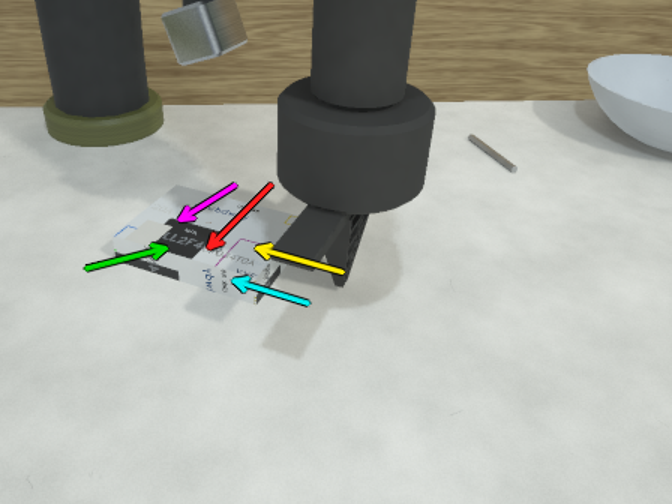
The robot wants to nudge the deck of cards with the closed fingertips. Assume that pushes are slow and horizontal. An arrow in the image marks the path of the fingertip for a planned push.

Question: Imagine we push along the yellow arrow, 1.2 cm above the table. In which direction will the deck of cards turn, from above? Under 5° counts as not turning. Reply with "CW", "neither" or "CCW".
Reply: neither
